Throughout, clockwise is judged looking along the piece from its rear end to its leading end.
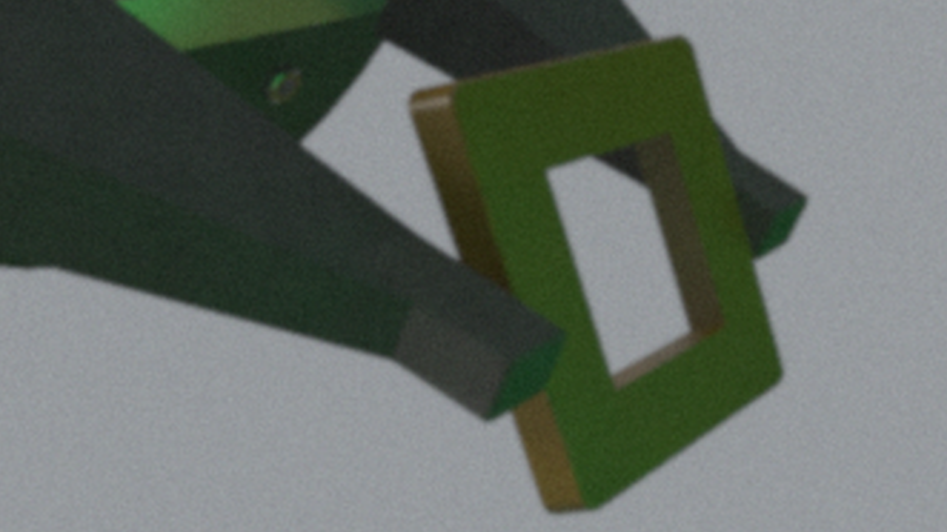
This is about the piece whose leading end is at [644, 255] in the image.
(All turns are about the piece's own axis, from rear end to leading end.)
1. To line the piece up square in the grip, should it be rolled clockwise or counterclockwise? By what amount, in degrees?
clockwise, 2°
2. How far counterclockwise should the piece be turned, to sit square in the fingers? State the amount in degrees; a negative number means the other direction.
-2
